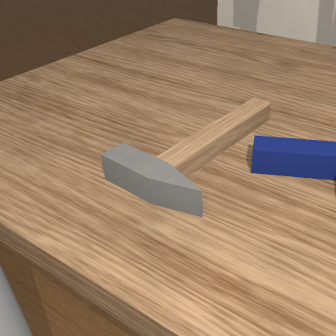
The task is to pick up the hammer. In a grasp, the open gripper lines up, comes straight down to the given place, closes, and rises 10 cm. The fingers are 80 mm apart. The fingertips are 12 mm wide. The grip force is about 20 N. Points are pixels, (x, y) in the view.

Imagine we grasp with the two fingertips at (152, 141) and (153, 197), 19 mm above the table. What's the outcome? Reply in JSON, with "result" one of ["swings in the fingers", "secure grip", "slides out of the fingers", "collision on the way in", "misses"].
{"result": "secure grip"}
